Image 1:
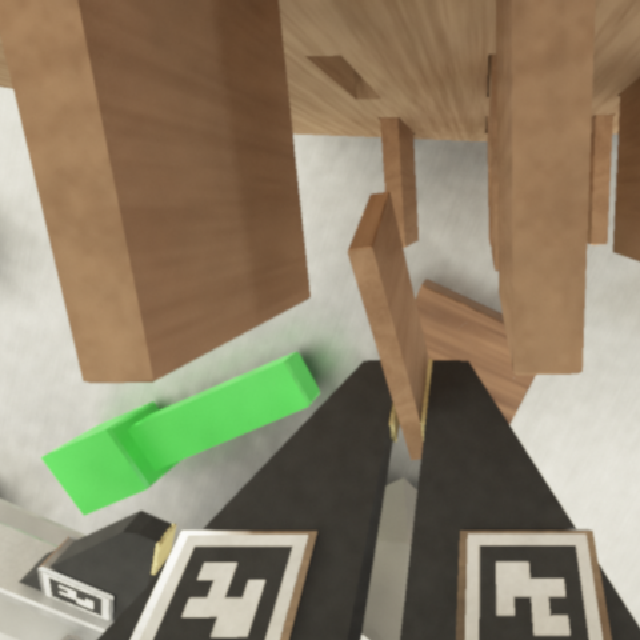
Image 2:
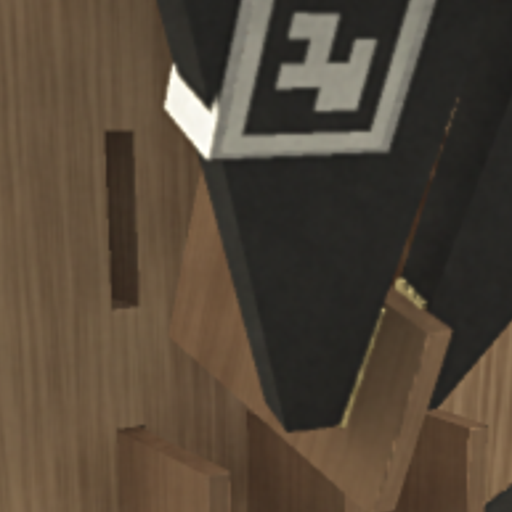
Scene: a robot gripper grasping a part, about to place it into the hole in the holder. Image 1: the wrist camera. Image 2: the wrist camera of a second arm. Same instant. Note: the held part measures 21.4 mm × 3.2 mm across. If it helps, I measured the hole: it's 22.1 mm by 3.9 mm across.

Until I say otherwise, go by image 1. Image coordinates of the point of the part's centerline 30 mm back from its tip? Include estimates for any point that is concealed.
[413, 378]

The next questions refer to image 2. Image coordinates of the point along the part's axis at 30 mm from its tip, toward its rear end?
[354, 381]

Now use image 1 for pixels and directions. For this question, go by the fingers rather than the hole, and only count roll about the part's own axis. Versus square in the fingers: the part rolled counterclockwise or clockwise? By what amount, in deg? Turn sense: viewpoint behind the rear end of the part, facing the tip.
clockwise, 3°

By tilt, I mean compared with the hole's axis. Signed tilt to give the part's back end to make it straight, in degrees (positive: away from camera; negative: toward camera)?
-18°

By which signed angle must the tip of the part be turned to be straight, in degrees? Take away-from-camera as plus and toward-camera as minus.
+18°

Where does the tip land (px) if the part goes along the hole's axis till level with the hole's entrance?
[361, 84]

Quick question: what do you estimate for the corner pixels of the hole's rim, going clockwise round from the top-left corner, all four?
[304, 56], [341, 55], [382, 98], [355, 99]

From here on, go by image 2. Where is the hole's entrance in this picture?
[122, 221]

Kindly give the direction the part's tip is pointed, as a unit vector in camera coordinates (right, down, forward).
[-0.59, -0.54, 0.60]

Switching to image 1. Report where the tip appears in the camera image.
[370, 216]

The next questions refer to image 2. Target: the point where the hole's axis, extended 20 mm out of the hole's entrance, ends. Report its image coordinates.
[199, 237]

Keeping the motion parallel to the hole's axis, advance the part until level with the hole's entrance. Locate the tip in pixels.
[129, 237]

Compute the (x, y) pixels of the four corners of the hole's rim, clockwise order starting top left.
[104, 130], [133, 130], [139, 307], [111, 310]

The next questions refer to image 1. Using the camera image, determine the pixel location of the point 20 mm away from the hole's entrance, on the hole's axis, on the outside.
[362, 238]

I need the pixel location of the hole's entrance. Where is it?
[349, 81]

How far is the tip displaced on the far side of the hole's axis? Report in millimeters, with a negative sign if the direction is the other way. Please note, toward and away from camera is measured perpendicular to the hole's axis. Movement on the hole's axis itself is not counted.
1.8

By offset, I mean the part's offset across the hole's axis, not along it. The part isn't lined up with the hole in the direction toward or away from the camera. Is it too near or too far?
Too far

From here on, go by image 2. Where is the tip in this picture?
[194, 252]

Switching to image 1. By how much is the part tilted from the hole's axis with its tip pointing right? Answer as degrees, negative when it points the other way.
-10

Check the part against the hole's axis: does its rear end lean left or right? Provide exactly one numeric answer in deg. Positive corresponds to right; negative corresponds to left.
10
